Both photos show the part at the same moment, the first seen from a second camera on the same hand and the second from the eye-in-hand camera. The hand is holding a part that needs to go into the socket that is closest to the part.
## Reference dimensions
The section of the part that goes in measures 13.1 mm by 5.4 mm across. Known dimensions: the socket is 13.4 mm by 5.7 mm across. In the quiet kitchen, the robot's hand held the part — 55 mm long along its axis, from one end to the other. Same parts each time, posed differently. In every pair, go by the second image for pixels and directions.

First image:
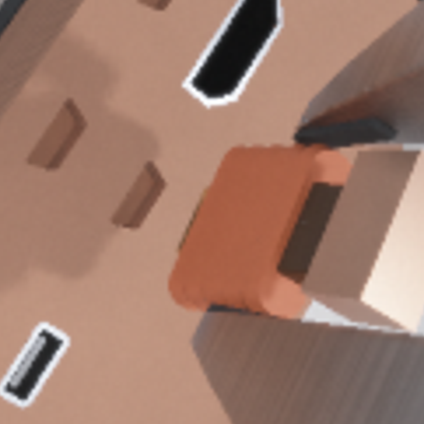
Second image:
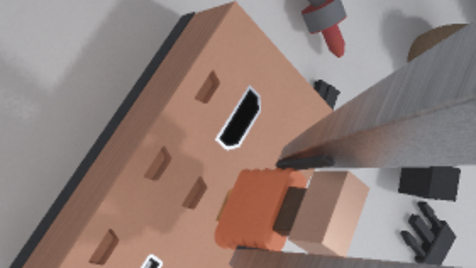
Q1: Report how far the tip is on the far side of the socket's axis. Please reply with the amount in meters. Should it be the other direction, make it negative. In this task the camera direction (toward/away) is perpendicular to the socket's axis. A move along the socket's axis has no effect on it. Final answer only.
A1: 0.0051
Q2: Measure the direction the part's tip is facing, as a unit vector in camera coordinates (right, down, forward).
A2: [-0.63, -0.03, 0.78]
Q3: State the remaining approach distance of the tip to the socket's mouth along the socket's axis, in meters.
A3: 0.0141 m

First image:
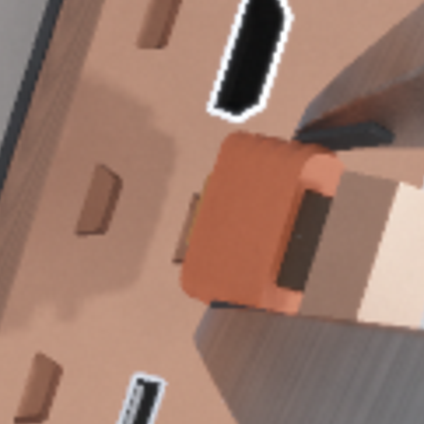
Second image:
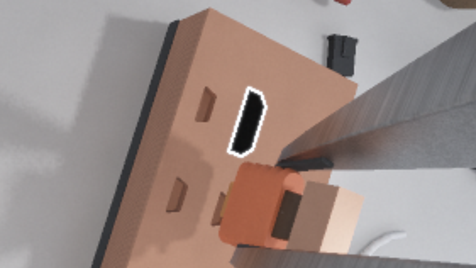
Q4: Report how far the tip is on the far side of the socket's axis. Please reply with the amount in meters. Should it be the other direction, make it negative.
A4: -0.0033
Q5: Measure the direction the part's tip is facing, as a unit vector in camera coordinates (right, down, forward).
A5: [-0.57, -0.15, 0.81]
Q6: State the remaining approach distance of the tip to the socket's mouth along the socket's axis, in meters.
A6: 0.0112 m
